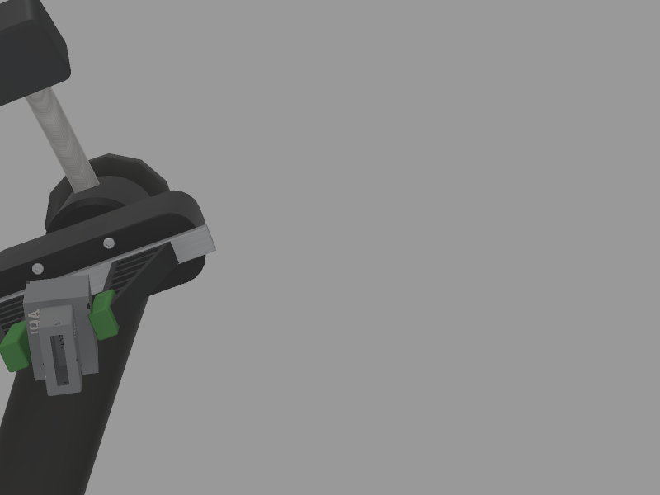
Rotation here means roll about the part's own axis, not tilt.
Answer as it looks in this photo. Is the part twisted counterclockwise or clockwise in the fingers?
clockwise
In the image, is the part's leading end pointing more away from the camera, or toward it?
toward
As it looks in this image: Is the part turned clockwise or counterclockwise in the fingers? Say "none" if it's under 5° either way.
clockwise
